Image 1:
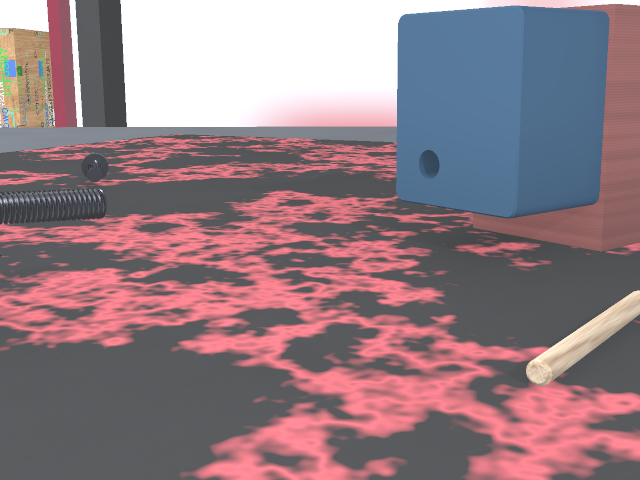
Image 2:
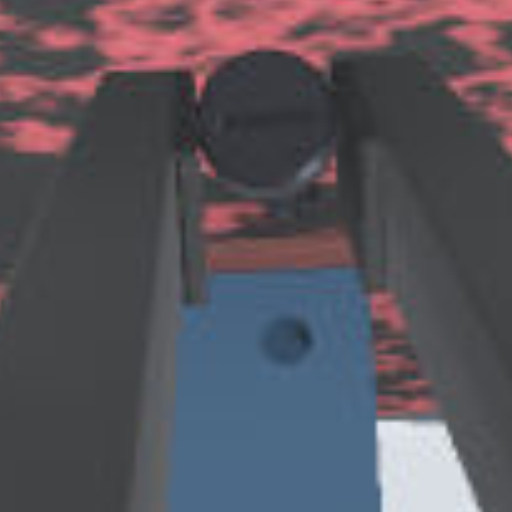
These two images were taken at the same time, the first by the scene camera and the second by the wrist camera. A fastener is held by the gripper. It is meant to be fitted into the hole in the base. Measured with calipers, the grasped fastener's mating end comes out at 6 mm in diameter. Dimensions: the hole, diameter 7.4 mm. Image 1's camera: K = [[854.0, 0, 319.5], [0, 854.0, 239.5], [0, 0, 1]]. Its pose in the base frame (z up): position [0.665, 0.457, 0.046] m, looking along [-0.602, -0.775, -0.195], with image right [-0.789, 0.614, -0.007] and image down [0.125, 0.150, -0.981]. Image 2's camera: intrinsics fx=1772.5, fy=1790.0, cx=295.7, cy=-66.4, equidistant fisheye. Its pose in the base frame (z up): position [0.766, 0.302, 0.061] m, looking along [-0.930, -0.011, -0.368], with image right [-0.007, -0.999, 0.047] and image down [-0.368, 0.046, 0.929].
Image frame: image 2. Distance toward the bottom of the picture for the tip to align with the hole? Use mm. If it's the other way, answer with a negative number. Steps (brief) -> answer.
Tip at (289,191), hole at (285,340)
Gap along the axis ≈ 87.9 mm
Pushed straight in, it lands at (295,331)
Its miss has a component of 9.9 px toward the top of the picture
Scale that way ≈ 6.82 px/mm
Offset = 9.9 / 6.82 = 1.5 mm
=> 1.5
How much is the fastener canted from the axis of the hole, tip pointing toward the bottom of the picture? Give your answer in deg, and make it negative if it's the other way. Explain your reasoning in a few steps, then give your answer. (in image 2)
Tip at (289,191)
30 mm back along its center line: (269,129)
If it were straight, that would be at (285,105)
The difference has a component of 23.4 px toward the bottom of the picture
At about 11.96 px/mm, that's 23.4 / 11.96 = 2.0 mm
Its tail end leans asin(2.0 / 30) = 4° that way, so its tip points toward the top of the picture
=> -4
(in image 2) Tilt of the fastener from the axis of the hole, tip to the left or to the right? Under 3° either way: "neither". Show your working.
Tip at (289,191)
30 mm back along its center line: (269,129)
If it were straight, that would be at (285,105)
The difference has a component of 15.9 px to the left
At about 12.32 px/mm, that's 15.9 / 12.32 = 1.3 mm
Its tail end leans asin(1.3 / 30) = 2° that way, so its tip points to the right
=> neither
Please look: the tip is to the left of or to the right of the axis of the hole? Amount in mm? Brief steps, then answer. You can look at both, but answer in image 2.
Tip at (289,191), hole at (285,340)
Gap along the axis ≈ 87.9 mm
Pushed straight in, it lands at (295,331)
Its miss has a component of 9.9 px to the right
Scale that way ≈ 6.89 px/mm
Offset = 9.9 / 6.89 = 1.4 mm
=> right, 1.4 mm
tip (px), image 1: (101,203)
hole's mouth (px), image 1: (428,164)
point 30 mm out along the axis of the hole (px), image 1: (337,173)
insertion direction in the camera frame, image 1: [0.79, -0.13, 0.60]
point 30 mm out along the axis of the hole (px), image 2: (282,306)
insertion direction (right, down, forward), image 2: [0.01, 0.37, 0.93]
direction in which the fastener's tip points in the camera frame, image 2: [0.05, 0.31, 0.95]
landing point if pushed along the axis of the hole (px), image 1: (424,169)
